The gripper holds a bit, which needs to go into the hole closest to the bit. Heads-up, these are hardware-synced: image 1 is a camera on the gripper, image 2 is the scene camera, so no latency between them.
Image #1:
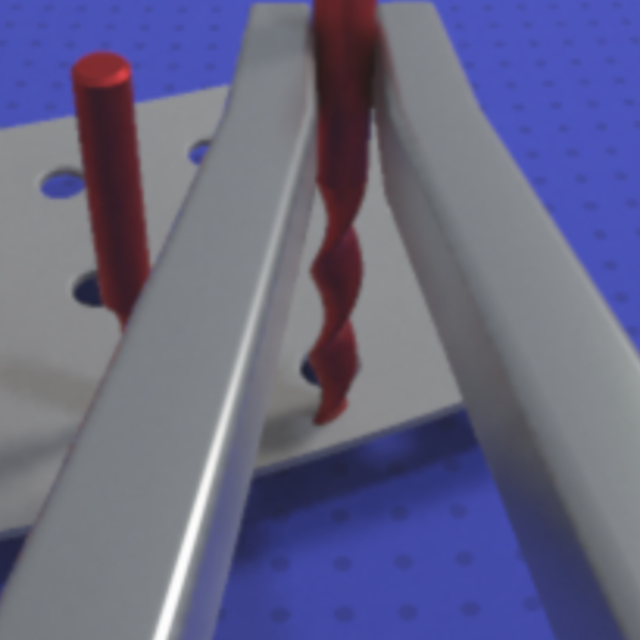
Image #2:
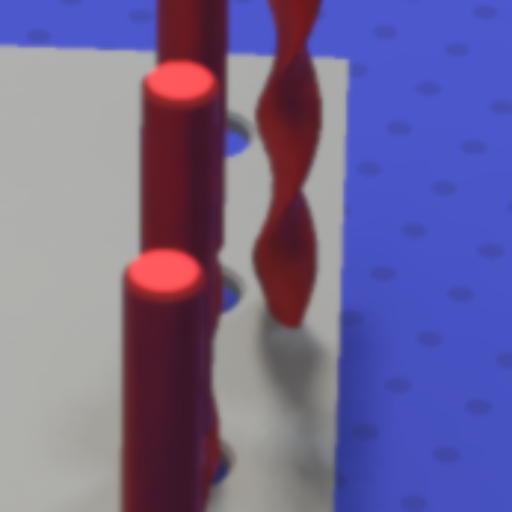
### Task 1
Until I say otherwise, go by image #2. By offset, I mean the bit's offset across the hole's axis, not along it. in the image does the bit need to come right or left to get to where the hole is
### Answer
left

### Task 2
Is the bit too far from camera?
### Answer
No

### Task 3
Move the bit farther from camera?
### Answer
Yes

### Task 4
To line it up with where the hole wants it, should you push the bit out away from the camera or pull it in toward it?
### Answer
Push out
